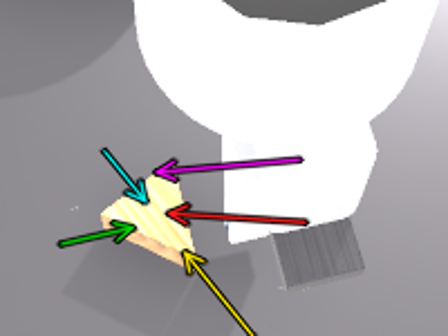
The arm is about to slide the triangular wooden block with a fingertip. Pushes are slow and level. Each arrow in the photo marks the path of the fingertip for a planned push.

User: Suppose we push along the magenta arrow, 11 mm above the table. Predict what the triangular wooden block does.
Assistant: It slides, and turns counterclockwise by about 40° (seen from above).
